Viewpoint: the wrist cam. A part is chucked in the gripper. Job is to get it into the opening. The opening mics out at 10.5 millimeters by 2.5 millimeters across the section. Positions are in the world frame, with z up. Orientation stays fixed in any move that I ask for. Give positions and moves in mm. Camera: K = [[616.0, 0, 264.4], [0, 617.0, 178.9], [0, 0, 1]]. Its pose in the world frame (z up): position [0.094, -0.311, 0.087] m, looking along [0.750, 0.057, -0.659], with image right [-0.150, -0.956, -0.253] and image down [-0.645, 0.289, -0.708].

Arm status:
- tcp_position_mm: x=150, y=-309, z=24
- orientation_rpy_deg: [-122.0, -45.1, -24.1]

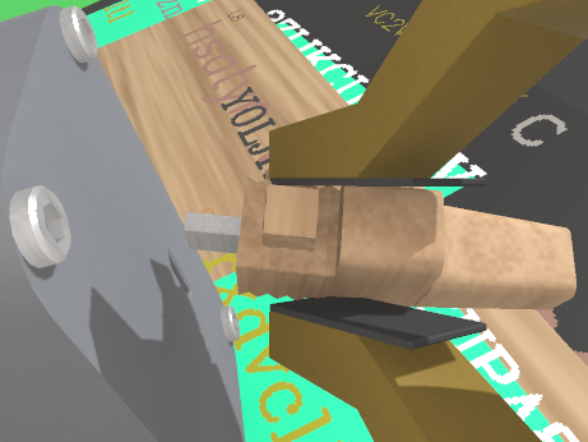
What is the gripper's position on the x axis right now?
150 mm
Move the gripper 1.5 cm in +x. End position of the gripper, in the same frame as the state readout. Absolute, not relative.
x=165, y=-309, z=24
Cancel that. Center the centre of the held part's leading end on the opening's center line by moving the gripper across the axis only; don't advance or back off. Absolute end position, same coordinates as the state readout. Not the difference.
x=154, y=-309, z=12
